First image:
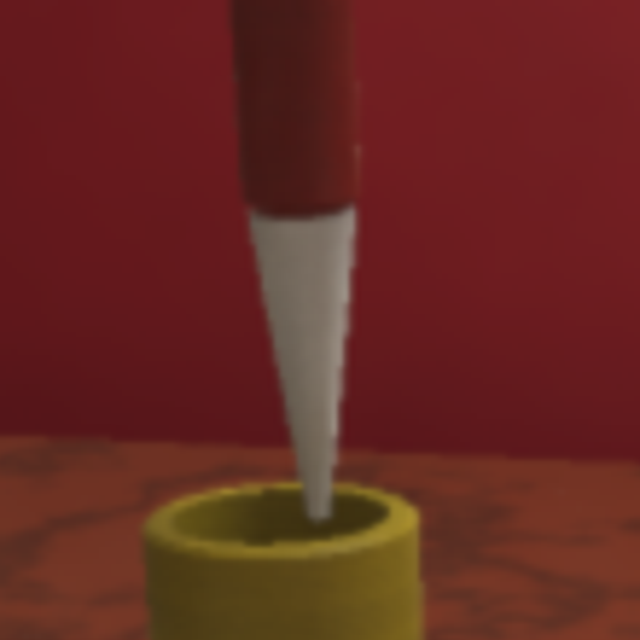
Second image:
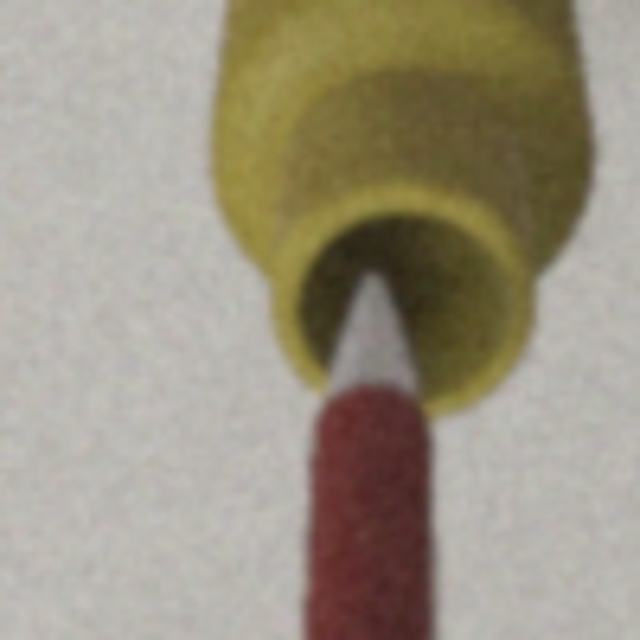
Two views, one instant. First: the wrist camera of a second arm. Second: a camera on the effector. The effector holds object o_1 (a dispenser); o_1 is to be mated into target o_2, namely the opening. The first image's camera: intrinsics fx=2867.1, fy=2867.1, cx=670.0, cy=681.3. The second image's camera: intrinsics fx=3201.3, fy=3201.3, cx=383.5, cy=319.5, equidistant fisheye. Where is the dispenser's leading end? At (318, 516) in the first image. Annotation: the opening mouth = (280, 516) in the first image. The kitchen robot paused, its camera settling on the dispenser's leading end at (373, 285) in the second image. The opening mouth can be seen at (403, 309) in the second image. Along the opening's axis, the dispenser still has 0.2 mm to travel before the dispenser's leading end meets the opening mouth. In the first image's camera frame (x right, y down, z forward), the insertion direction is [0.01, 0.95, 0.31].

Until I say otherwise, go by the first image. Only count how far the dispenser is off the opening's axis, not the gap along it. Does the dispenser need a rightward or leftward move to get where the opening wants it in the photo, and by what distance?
Leftward, 2.4 mm

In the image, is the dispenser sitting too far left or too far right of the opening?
Right

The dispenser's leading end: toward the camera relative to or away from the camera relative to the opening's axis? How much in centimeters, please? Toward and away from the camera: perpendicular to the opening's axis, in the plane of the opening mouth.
Toward, 0.12 cm
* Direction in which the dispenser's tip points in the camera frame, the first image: [0.01, 0.95, 0.31]
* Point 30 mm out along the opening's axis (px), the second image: (406, 542)
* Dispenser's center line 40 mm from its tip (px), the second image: (370, 610)
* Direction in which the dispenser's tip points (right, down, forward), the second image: [0.00, -0.45, 0.89]
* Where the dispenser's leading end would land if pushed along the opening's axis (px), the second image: (373, 284)
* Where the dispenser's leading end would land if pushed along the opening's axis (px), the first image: (318, 519)
